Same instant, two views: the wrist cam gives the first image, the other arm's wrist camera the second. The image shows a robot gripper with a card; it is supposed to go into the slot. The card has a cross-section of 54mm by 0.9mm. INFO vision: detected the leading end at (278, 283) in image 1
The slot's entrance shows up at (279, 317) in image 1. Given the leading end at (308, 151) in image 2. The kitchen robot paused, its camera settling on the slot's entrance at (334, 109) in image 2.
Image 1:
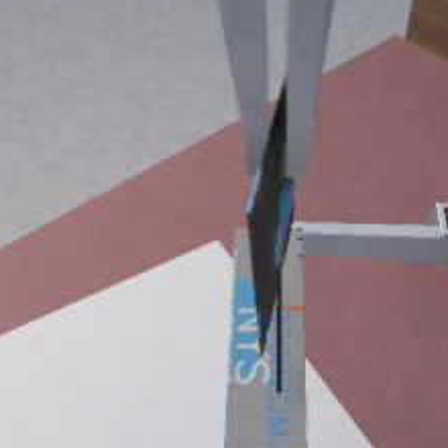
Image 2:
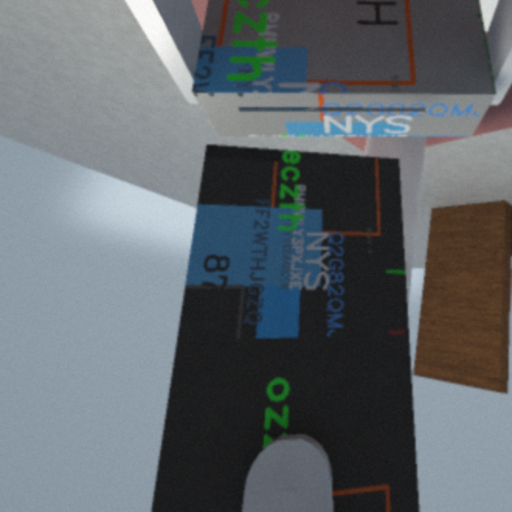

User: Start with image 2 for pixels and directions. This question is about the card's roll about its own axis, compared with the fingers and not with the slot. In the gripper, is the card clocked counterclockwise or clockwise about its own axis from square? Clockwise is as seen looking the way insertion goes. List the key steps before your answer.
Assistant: Across its leading end, its midline runs from (212, 144) to (394, 158)
Square in the fingers, that would run from (215, 152) to (398, 151)
So it's rolled about 12° clockwise
=> clockwise

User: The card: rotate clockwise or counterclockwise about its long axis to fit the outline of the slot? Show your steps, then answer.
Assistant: Across its leading end, its midline runs from (212, 144) to (394, 158)
Matched to the slot, that would run from (215, 152) to (397, 151)
So it's rolled about 11° clockwise
=> counterclockwise

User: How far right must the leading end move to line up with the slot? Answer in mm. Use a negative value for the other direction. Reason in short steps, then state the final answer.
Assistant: Leading end at (308, 151), slot at (334, 109)
Gap along the axis ≈ 13.5 mm
Pushed straight in, it lands at (309, 110)
Its miss has a component of 24.4 px left
Scale that way ≈ 3.4 px/mm
Offset = 24.4 / 3.4 = 7.2 mm
=> +7.2
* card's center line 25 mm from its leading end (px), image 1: (277, 248)
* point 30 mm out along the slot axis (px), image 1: (281, 281)
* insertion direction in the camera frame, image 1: [-0.06, 0.51, 0.86]
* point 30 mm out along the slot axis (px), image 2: (332, 207)
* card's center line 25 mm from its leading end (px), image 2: (304, 240)
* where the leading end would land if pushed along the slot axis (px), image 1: (277, 299)
